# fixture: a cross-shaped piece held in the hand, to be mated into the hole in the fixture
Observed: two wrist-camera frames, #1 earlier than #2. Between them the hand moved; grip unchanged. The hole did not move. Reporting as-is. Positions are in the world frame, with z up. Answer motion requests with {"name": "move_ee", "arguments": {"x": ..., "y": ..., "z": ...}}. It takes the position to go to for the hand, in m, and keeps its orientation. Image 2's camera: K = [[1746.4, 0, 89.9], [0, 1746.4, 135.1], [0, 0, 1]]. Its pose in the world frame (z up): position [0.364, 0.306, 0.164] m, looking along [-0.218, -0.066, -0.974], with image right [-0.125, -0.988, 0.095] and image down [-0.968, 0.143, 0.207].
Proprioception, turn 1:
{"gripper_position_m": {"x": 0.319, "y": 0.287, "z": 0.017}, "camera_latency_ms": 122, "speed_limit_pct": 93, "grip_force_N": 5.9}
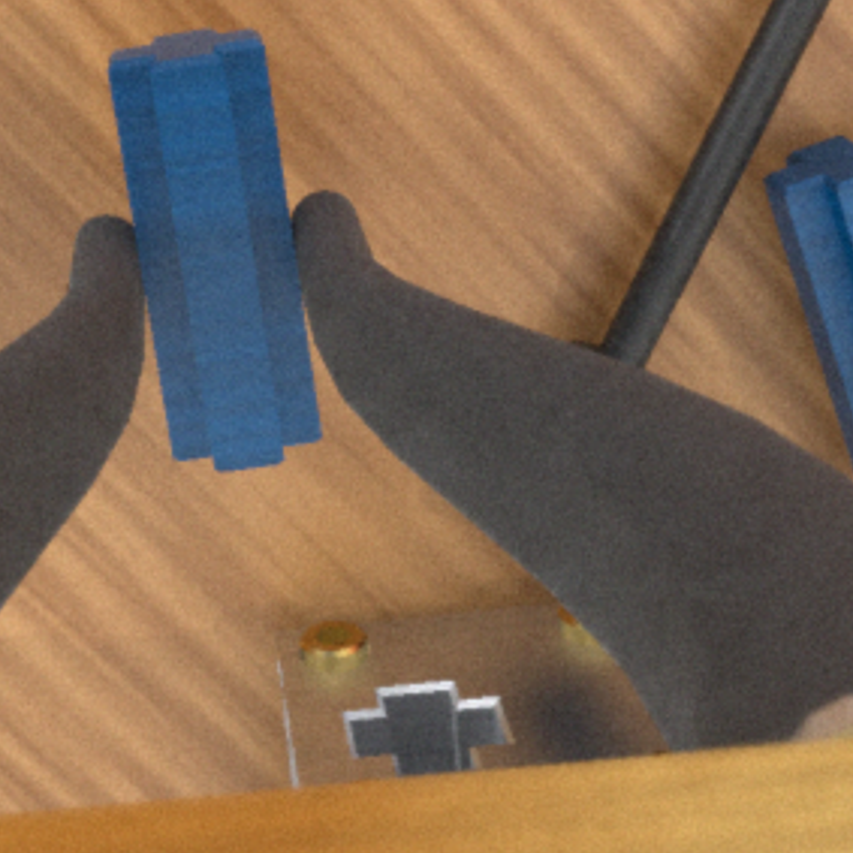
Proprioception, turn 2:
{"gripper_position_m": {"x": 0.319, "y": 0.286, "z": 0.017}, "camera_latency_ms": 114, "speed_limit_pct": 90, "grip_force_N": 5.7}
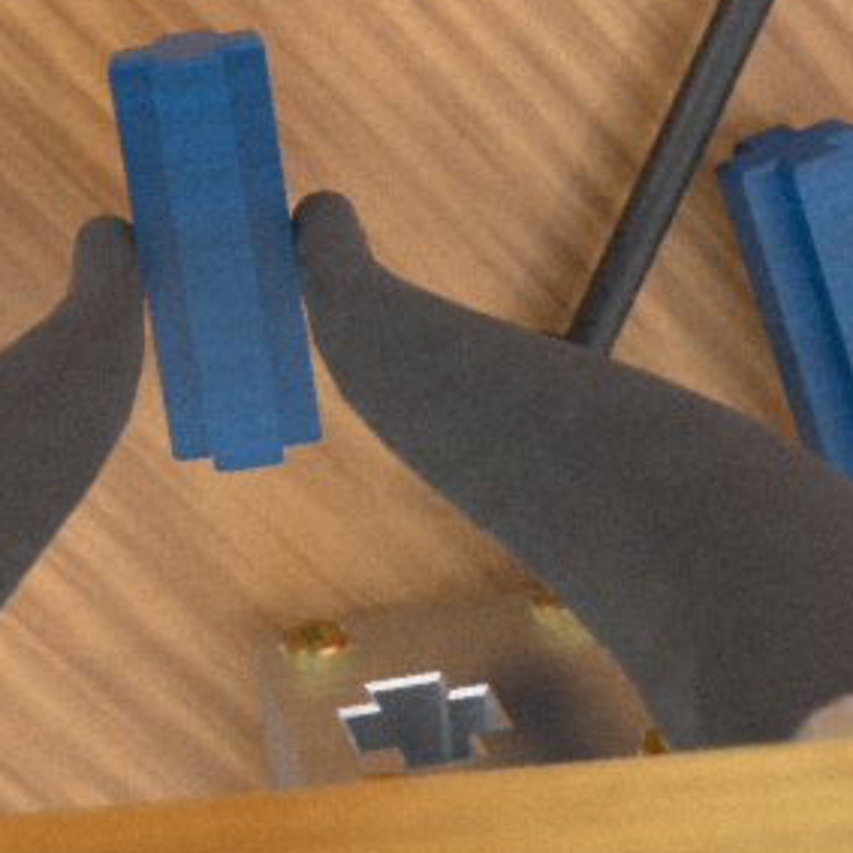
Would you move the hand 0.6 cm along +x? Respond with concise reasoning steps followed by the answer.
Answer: Now at {"x": 0.319, "y": 0.286, "z": 0.017}
Move by {"x": 0.006, "y": 0.000, "z": 0.000}
x: 0.319 + 0.006 = 0.325
y: 0.286 + 0.000 = 0.286
z: 0.017 + 0.000 = 0.017
So: {"name": "move_ee", "arguments": {"x": 0.325, "y": 0.286, "z": 0.017}}
